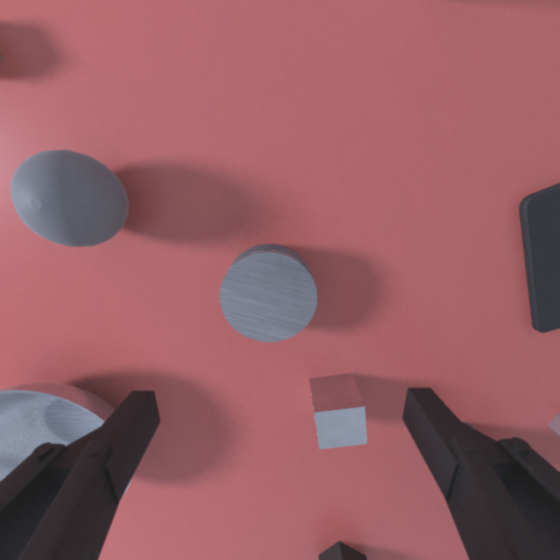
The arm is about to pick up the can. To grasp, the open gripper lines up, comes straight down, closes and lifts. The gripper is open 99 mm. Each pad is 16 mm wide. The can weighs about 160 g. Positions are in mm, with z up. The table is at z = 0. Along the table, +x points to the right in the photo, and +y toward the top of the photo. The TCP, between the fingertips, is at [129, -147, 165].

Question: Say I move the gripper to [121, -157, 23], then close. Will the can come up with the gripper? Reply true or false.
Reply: true

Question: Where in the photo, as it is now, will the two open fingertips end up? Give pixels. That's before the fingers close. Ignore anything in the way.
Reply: [216, 293] and [325, 292]

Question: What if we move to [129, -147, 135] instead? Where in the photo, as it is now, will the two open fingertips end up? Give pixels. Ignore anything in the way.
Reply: [183, 360] and [378, 358]

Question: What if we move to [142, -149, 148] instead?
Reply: [201, 380] and [415, 377]
